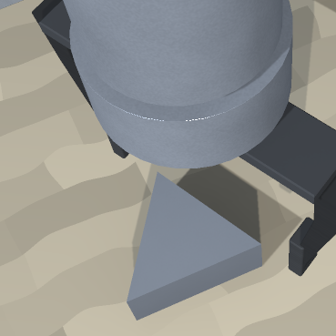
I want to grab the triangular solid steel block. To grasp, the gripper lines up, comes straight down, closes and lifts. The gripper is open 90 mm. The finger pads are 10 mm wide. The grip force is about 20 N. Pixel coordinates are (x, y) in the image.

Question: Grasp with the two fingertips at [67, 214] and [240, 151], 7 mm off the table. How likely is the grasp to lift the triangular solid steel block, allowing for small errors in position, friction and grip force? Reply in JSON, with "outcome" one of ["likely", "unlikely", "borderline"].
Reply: {"outcome": "unlikely"}
